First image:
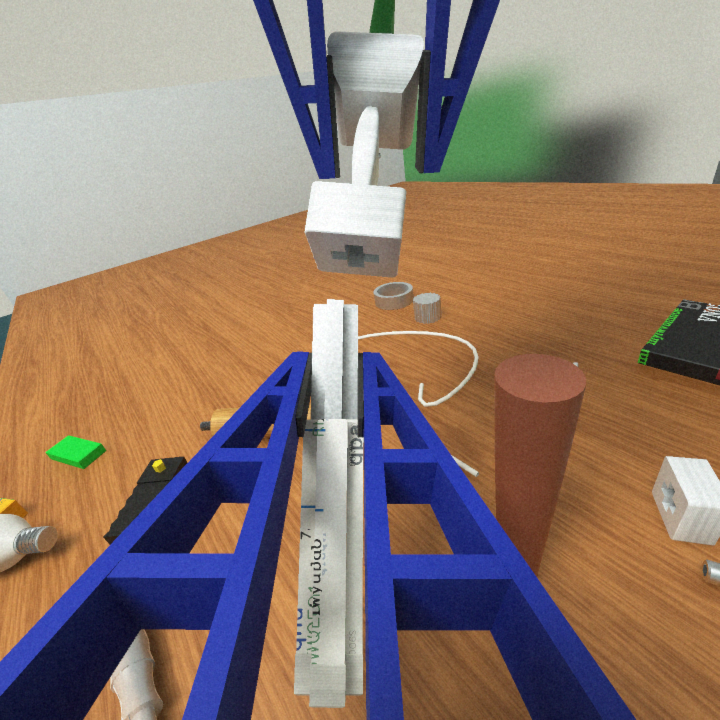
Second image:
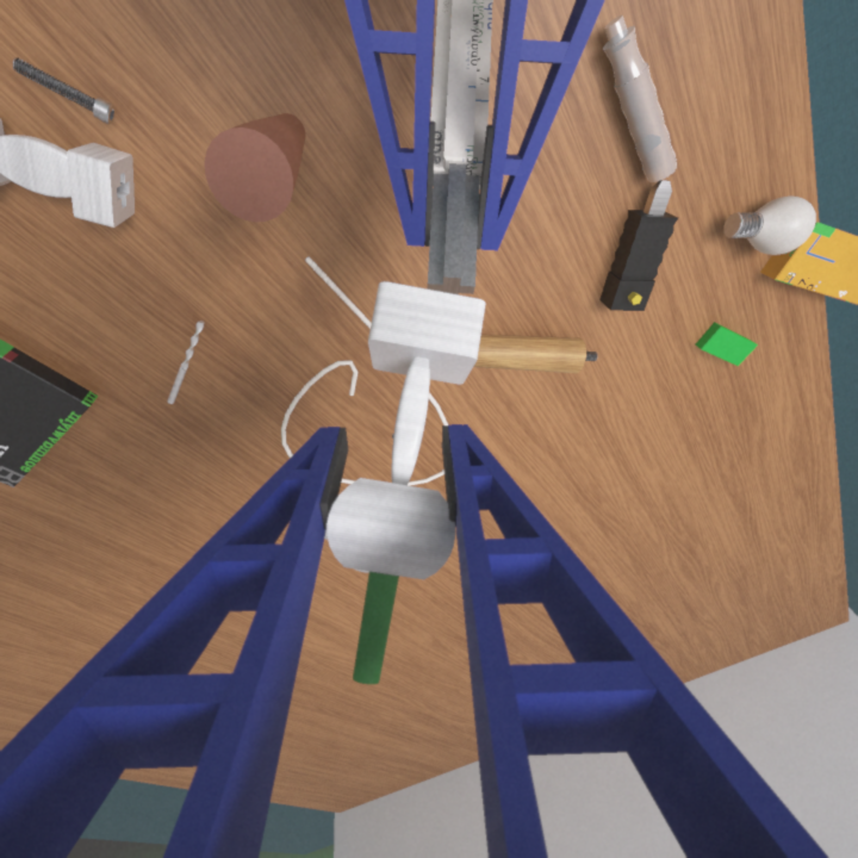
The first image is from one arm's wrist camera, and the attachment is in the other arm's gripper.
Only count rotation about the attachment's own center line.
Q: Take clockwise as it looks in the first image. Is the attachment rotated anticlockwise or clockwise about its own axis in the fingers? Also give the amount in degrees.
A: 3° anticlockwise

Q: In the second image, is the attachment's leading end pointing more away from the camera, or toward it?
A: away
